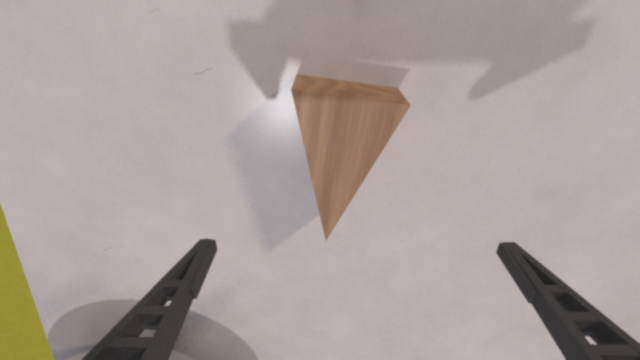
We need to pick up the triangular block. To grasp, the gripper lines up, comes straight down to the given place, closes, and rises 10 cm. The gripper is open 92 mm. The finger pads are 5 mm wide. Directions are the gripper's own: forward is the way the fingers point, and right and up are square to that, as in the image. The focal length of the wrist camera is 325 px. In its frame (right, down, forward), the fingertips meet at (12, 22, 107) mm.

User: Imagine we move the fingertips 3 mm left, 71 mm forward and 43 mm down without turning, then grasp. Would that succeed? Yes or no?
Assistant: Yes

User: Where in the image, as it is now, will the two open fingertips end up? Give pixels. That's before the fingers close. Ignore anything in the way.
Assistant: (259, 217) and (417, 219)
